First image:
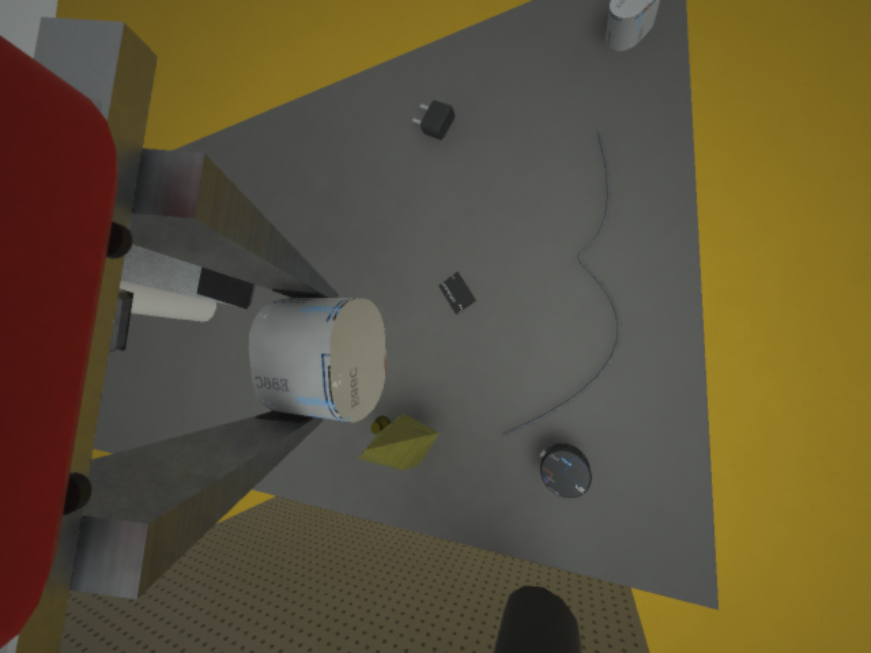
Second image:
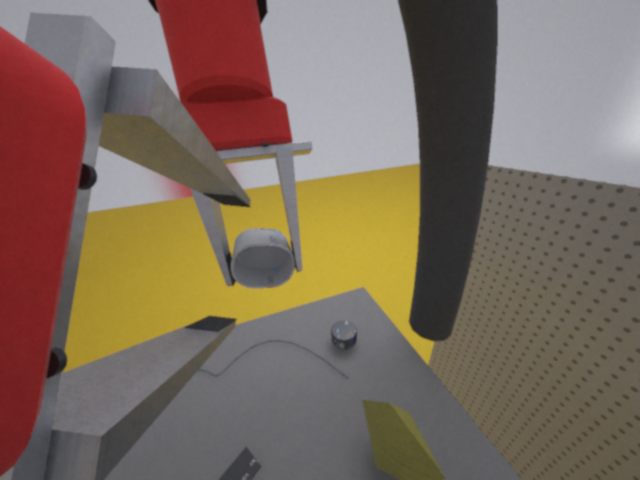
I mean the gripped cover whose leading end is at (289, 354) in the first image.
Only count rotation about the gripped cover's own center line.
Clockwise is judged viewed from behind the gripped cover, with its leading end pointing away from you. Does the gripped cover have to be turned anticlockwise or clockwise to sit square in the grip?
clockwise
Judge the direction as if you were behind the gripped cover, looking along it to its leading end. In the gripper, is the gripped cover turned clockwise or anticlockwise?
anticlockwise
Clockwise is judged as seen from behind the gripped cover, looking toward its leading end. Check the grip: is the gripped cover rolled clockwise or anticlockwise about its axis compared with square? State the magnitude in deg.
anticlockwise, 13°
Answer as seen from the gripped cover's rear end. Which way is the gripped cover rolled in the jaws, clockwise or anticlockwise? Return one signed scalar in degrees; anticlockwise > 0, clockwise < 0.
13
